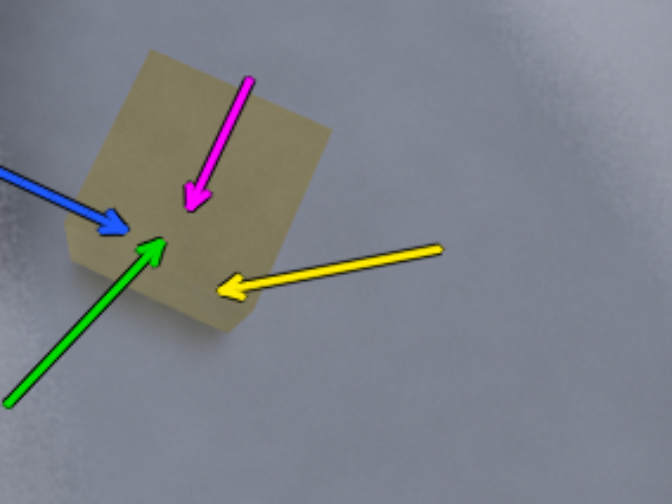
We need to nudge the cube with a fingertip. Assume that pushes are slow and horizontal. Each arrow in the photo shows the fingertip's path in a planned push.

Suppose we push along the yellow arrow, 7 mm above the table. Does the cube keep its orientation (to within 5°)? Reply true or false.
false
